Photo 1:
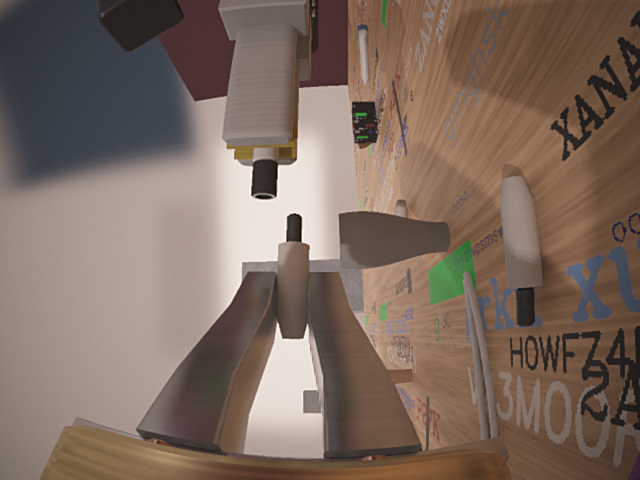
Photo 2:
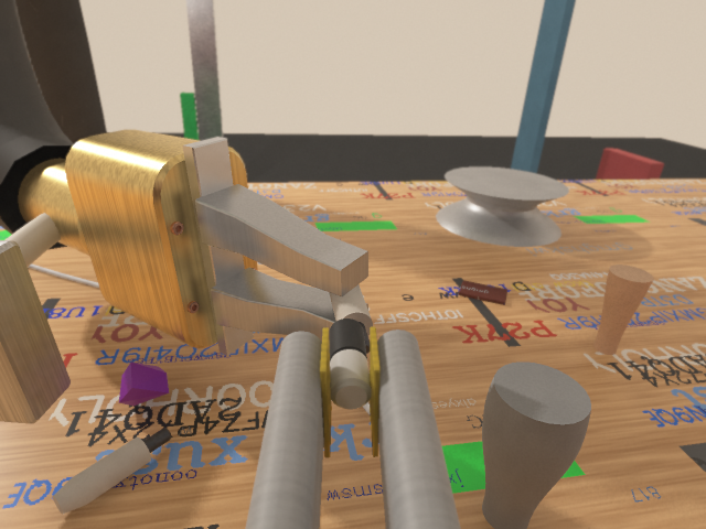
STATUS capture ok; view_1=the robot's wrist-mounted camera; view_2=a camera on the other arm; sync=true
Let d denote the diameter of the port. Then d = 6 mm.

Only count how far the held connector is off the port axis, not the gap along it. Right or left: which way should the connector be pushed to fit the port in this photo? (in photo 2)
It should be pushed to the left.
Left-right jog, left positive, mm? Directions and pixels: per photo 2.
3.9 mm
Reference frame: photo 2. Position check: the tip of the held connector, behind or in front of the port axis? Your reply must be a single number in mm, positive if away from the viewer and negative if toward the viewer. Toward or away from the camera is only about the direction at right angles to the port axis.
10.6
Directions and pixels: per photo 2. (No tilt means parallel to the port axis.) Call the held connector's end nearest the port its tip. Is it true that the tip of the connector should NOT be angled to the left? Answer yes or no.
no
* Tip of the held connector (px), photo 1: [294, 215]
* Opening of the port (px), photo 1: [263, 196]
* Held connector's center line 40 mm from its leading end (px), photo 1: [292, 332]
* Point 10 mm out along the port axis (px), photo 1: [262, 225]
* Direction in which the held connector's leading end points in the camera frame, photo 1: [0.00, -0.96, 0.26]
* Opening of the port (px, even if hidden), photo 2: [346, 331]
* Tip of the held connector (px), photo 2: [362, 349]
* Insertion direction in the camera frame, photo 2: [0.05, 0.47, -0.88]
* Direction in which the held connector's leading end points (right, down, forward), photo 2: [0.16, 0.46, -0.88]
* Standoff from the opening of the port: 5.4 mm
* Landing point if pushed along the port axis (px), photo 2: [364, 362]
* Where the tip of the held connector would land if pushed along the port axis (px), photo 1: [294, 200]
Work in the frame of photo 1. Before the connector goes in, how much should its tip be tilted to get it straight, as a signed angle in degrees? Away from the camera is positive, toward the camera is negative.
-6°
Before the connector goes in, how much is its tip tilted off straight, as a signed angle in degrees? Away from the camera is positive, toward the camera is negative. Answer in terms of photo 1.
+6°
